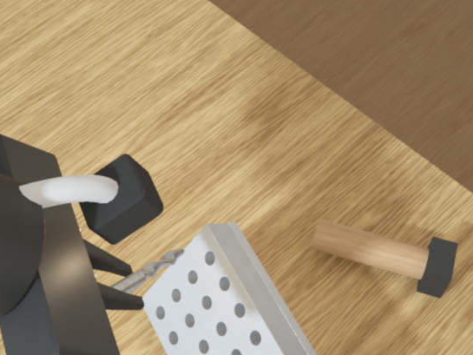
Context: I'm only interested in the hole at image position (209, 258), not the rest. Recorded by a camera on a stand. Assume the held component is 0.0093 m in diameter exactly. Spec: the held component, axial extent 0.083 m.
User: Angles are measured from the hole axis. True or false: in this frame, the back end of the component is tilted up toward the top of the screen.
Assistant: False
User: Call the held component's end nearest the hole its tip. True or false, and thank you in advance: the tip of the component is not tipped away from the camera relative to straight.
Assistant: False
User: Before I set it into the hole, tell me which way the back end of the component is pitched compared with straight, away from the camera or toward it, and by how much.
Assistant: Toward the camera by 13°
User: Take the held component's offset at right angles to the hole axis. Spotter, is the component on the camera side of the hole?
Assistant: Yes
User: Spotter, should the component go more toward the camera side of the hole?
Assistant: No
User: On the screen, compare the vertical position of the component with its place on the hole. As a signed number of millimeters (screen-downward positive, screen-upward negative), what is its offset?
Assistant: -4.2 mm
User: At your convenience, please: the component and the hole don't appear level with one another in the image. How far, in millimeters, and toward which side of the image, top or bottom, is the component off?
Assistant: Toward the top, 4.2 mm
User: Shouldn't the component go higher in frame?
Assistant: No
